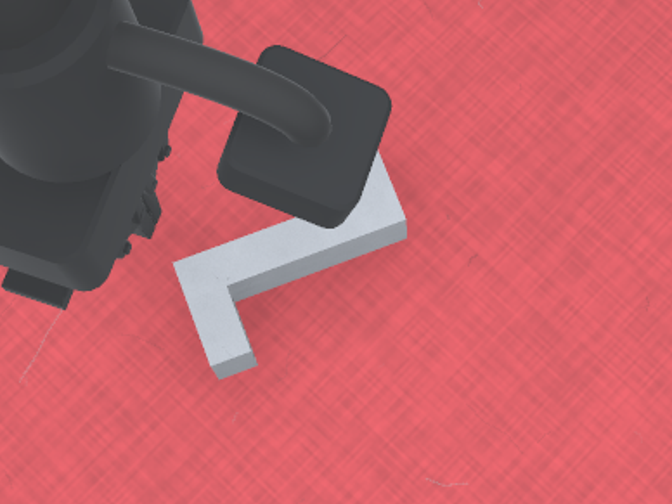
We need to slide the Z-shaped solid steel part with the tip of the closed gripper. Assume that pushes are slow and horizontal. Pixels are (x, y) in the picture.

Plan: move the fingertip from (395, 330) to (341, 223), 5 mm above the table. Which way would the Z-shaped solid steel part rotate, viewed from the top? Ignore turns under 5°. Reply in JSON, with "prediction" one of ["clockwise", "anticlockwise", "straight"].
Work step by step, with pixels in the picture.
In the picture, it goes mostly up.
The center of mass is at (292, 250). Projected to the push's height, it's at (294, 255).
The push's line passes right of the center of mass.
Pushing up, right of the center of mass, turns it counterclockwise.
Answer: {"prediction": "anticlockwise"}
